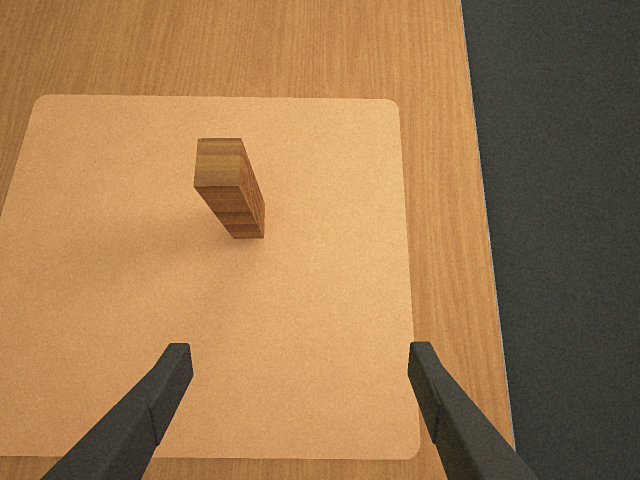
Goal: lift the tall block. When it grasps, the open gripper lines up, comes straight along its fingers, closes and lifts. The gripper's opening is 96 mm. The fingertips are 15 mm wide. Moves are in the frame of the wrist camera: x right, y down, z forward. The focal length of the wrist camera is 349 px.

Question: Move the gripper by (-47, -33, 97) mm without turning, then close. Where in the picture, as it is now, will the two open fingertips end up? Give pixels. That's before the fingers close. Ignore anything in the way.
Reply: (175, 268) and (308, 268)

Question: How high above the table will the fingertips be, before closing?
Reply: 19 mm

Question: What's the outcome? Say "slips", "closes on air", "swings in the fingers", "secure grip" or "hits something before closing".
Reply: closes on air
